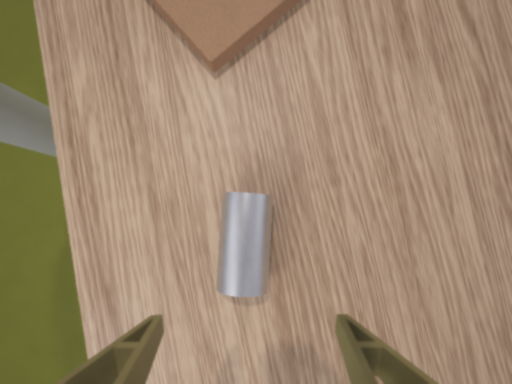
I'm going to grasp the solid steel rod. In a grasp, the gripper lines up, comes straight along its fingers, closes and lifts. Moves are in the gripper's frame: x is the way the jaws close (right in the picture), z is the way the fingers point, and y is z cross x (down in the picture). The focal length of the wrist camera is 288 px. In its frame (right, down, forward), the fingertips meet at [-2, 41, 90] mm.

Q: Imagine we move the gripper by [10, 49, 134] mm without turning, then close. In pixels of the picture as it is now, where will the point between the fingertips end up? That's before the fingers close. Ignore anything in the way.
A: [267, 256]

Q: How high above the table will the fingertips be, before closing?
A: 24 mm

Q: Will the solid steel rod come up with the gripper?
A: No.

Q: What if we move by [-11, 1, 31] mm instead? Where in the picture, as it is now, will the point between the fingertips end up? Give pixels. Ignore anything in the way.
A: [225, 273]

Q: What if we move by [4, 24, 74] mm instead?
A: [260, 267]

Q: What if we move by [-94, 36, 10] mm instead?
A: [7, 382]

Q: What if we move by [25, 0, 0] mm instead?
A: [330, 322]

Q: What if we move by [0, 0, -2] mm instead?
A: [249, 327]

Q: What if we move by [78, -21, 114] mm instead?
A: [370, 175]

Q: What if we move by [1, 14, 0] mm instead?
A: [253, 358]

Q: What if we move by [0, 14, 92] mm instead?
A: [254, 237]
